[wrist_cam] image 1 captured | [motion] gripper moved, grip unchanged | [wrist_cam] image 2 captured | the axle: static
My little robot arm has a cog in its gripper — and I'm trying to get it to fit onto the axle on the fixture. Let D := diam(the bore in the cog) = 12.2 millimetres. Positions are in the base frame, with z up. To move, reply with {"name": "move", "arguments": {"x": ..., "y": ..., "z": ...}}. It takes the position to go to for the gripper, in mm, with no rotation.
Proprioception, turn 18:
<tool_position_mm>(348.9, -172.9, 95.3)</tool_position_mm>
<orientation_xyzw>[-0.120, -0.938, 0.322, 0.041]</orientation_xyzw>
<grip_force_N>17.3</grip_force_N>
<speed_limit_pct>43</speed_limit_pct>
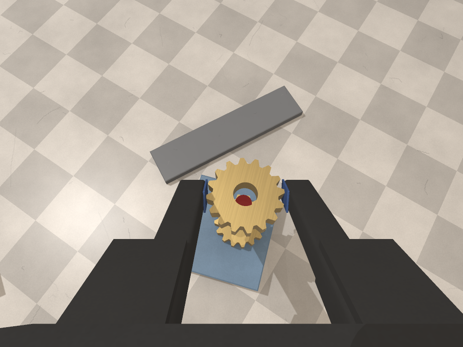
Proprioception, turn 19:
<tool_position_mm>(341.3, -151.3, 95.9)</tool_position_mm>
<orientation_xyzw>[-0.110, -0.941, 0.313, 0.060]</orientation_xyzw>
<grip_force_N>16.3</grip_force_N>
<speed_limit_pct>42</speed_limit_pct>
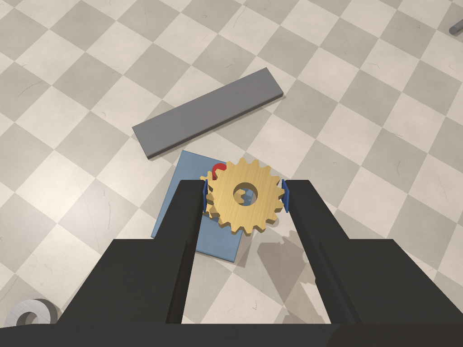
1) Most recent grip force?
16.3 N
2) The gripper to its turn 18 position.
{"name": "move", "arguments": {"x": 348.9, "y": -172.9, "z": 95.3}}
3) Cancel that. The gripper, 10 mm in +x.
{"name": "move", "arguments": {"x": 351.3, "y": -151.3, "z": 95.9}}
